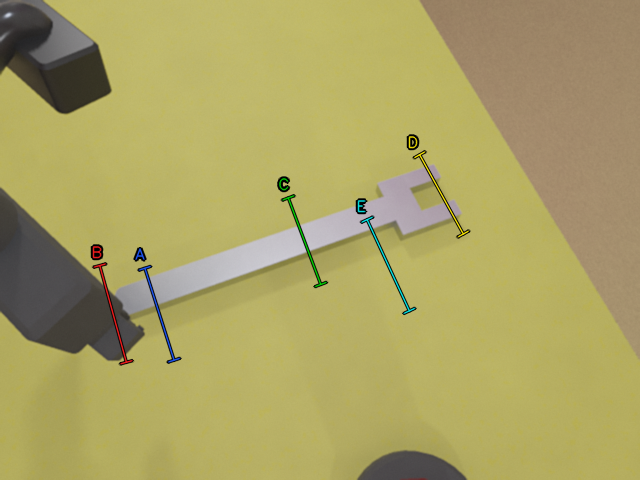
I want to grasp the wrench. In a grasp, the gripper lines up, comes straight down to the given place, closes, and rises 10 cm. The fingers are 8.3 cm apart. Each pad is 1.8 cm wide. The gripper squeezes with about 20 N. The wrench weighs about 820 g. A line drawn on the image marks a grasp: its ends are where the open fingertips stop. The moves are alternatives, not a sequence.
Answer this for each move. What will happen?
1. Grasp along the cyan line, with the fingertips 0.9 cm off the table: A finger hits the wrench on the way in.
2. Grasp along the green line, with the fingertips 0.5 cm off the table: It's held firmly, and lifts cleanly.
